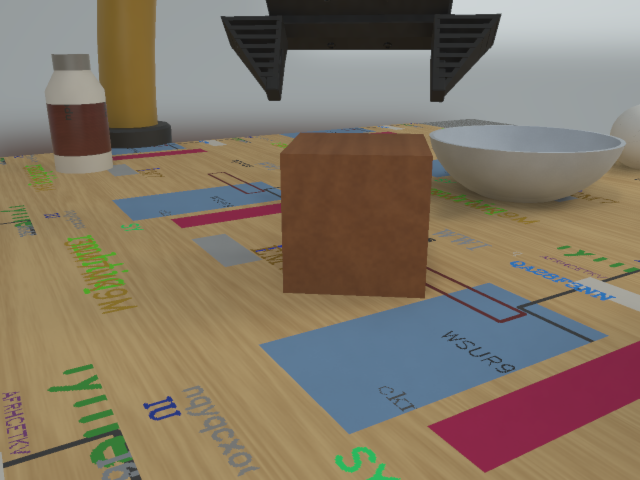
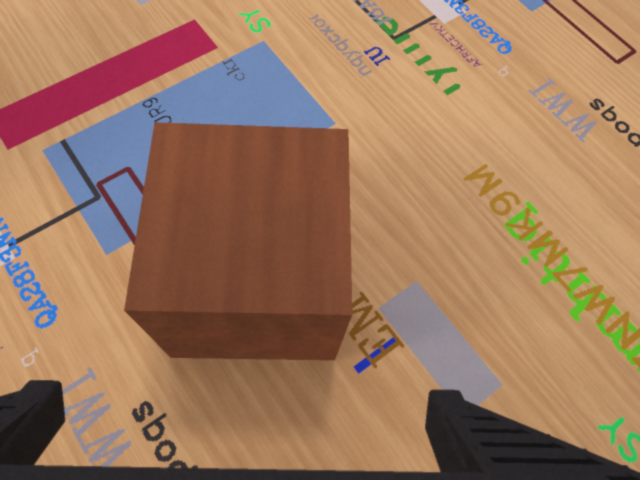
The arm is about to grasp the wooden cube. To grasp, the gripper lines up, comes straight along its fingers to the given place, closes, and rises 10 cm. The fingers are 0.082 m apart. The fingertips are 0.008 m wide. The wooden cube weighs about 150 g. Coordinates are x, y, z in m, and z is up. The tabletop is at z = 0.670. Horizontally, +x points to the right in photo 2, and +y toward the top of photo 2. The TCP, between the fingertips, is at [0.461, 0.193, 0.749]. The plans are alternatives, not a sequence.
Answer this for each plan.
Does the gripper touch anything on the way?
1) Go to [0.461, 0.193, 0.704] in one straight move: No.
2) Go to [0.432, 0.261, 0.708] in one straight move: Yes.
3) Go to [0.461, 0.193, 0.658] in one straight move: Yes.
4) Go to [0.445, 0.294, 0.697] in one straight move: Yes.
